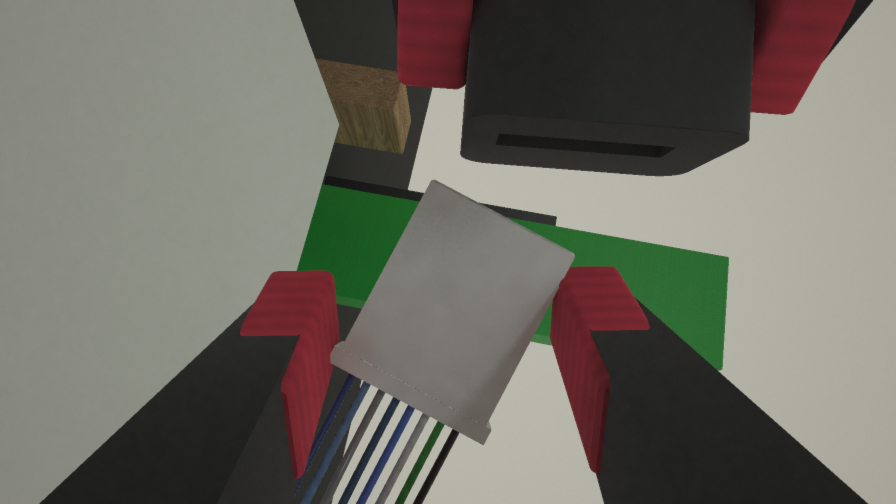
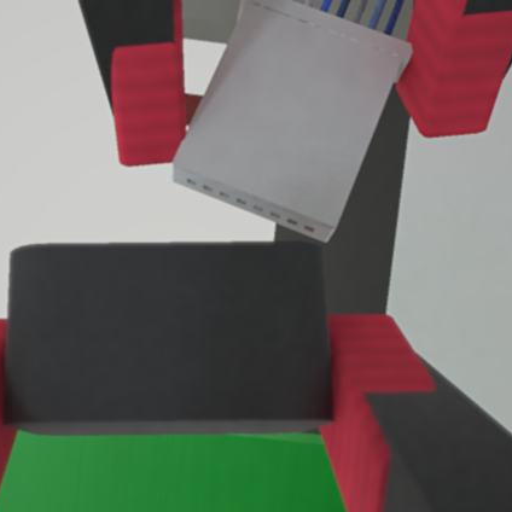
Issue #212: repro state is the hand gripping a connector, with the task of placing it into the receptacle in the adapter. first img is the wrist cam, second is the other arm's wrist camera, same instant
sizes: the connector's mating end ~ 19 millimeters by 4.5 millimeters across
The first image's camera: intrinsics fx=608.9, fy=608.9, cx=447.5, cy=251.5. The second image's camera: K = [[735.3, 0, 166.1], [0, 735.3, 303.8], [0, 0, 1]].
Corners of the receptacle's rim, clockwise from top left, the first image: [499, 133], [677, 147], [660, 157], [495, 144]
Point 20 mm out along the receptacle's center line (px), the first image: [571, 320]
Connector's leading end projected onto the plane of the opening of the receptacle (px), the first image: [507, 148]
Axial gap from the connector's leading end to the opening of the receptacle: 8.5 mm

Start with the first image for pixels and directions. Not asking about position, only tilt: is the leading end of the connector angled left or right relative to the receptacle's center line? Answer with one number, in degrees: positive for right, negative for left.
23.7
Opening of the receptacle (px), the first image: [582, 146]
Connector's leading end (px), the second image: [249, 205]
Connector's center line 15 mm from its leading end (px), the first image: [443, 328]
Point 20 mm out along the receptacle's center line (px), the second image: [174, 93]
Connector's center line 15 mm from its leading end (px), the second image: [297, 93]

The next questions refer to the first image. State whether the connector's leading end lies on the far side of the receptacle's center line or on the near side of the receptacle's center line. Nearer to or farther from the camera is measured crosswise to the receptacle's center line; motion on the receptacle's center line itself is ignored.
Far side
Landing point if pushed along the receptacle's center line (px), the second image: [252, 279]
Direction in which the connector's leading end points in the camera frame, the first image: [0.47, -0.88, 0.03]
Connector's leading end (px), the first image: [502, 217]
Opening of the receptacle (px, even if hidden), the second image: [176, 270]

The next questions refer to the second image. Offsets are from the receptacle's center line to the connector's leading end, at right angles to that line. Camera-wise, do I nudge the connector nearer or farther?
nearer

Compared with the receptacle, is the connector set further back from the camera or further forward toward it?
Further back
